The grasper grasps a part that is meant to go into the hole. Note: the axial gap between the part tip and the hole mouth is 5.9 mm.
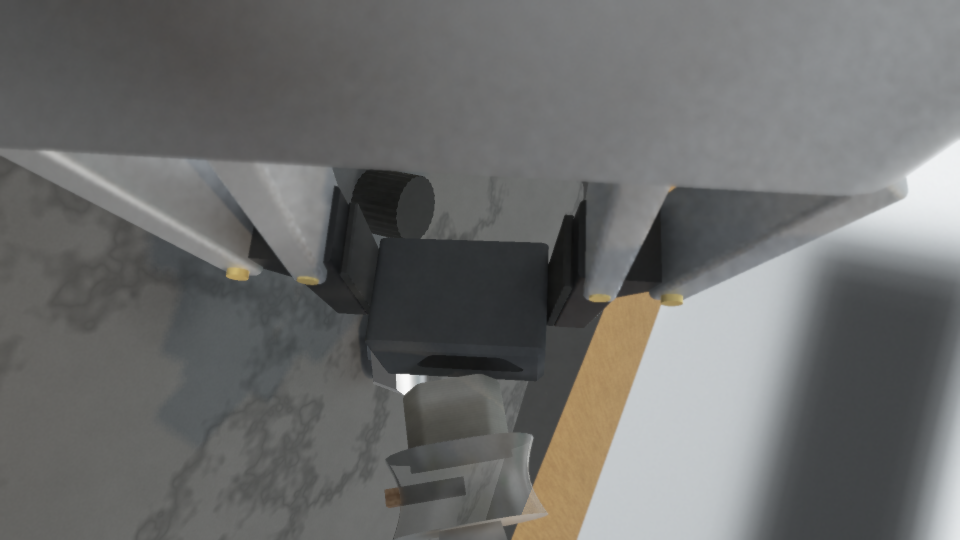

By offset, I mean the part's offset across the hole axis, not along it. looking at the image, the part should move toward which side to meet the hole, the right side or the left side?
the right side

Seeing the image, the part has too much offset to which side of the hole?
The left

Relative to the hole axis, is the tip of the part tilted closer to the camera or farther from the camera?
Farther

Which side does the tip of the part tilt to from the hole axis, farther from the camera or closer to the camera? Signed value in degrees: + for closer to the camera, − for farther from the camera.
-2.2

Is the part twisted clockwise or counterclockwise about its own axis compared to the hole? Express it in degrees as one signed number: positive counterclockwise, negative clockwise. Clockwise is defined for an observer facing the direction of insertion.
-3.6
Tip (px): [450, 383]
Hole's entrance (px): [468, 363]
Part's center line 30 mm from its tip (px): [467, 503]
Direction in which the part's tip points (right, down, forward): [-0.16, -0.89, 0.43]
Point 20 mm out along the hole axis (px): [462, 440]
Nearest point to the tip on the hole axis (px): [466, 385]
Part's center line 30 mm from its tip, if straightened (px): [438, 505]
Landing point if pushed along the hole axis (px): [452, 361]
